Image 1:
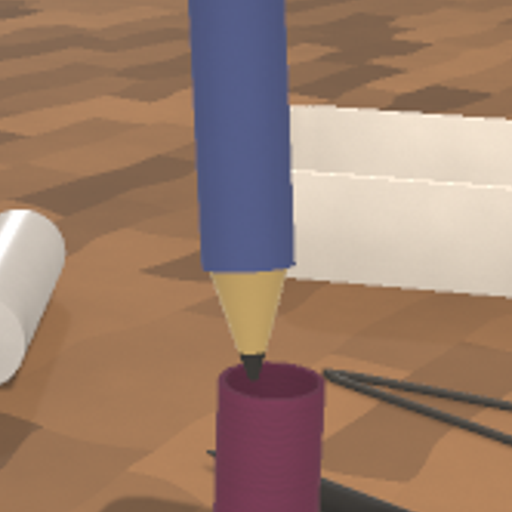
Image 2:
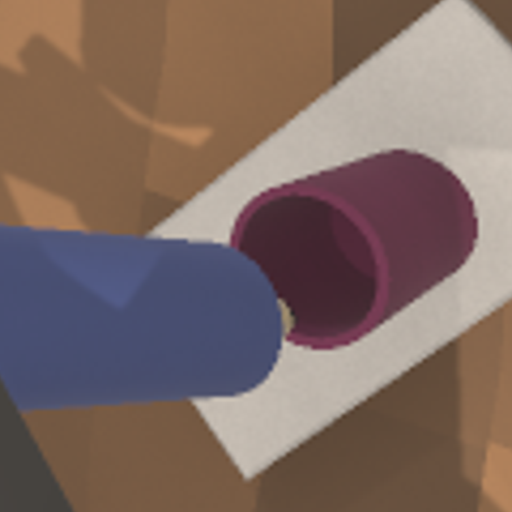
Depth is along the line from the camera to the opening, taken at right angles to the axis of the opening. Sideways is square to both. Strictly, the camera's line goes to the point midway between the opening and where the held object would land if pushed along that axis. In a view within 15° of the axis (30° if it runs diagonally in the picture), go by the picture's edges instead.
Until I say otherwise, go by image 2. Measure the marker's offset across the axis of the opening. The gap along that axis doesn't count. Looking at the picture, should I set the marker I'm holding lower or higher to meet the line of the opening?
higher

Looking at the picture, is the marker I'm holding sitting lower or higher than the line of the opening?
lower

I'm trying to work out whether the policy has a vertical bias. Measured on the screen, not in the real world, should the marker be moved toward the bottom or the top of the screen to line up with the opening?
Top

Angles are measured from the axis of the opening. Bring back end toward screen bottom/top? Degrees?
Toward screen bottom, 11°

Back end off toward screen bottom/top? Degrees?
Toward screen top, 11°

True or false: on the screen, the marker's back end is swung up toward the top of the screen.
True

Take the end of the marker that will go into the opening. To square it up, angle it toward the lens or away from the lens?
Away from the lens

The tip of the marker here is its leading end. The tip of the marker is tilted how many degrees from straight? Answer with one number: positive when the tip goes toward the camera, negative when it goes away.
+2°

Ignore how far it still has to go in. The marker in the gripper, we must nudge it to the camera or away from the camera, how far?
To the camera, 5 mm.

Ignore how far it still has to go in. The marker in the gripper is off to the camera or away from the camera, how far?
Away from the camera, 5 mm.
